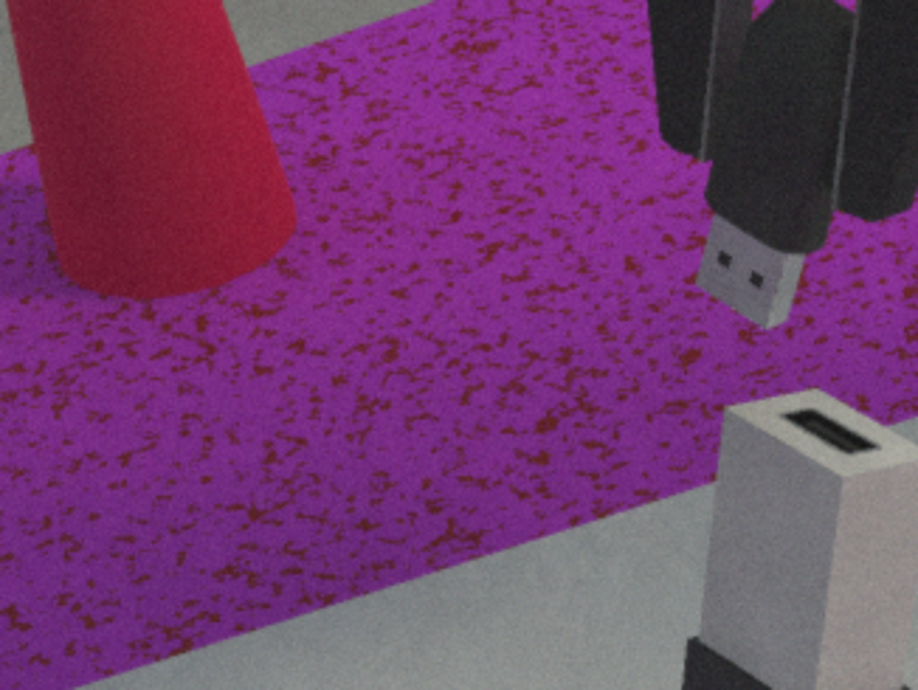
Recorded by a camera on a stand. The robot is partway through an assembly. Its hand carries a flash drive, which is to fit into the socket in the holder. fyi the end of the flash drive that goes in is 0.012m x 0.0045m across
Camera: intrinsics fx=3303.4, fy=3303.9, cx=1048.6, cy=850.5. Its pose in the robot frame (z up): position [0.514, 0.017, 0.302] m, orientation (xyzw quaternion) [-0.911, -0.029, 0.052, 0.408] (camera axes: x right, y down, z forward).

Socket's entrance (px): (829, 431)
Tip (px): (740, 303)
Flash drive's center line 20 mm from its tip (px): (779, 166)
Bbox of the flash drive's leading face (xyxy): [693, 276, 787, 331]
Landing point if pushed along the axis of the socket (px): (736, 342)
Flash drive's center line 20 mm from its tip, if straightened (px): (757, 152)

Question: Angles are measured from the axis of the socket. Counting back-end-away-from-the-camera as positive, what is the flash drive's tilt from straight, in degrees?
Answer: -8.5 degrees

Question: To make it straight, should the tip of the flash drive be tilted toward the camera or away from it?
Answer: The tip should be tilted 8.5° toward the camera.

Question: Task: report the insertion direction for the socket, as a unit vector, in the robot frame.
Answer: [-0.20, -0.23, -0.95]

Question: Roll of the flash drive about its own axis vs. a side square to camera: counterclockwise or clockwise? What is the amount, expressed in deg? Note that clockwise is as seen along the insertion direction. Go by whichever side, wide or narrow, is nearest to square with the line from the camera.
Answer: 30.9 degrees clockwise

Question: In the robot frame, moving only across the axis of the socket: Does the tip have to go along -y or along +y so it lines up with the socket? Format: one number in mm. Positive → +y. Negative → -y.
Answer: -23.3

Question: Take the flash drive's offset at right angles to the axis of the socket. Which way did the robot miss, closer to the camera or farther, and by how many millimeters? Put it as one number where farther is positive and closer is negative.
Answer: +25.1 mm

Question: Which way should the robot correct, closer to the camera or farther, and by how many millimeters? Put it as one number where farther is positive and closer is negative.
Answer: -25.1 mm

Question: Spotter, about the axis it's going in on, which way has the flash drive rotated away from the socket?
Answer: Counterclockwise

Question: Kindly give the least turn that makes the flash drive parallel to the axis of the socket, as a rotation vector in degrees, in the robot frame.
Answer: [-7, -9, 4]

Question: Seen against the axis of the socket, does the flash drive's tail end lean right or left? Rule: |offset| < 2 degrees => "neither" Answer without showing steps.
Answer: Right
